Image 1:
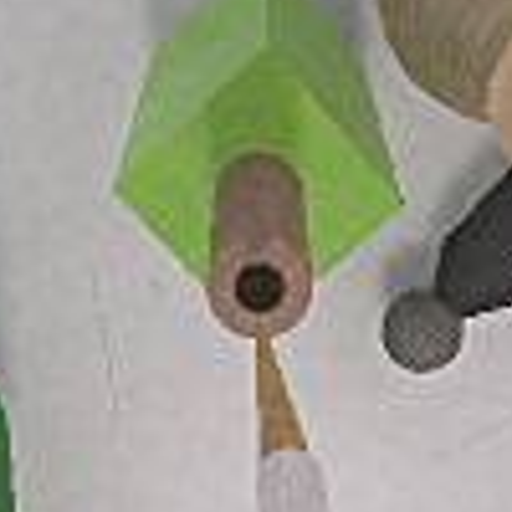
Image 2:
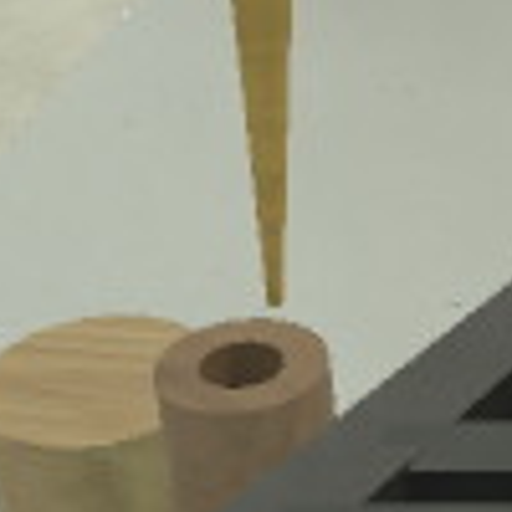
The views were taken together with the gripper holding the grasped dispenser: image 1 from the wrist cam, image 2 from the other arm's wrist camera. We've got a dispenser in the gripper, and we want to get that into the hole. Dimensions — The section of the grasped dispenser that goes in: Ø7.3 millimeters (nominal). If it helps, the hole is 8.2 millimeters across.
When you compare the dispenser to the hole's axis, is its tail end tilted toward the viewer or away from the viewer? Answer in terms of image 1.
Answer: Away

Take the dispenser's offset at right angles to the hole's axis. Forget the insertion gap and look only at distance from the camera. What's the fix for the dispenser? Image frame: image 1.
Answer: Move it toward the camera.

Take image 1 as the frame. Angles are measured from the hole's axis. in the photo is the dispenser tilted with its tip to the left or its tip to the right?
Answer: left

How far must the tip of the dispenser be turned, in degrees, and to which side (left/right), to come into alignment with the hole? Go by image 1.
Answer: 4 degrees, right
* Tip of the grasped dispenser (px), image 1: [259, 326]
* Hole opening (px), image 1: [259, 288]
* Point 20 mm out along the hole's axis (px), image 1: [259, 335]
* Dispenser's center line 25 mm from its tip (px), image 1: [273, 401]
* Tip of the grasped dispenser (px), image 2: [275, 304]
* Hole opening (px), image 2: [241, 364]
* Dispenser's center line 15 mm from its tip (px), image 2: [268, 157]
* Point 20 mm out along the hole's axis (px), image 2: [216, 178]
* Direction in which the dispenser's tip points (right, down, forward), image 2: [-0.01, 0.92, 0.40]
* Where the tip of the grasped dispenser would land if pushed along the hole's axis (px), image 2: [282, 360]
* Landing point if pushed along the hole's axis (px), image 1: [259, 312]
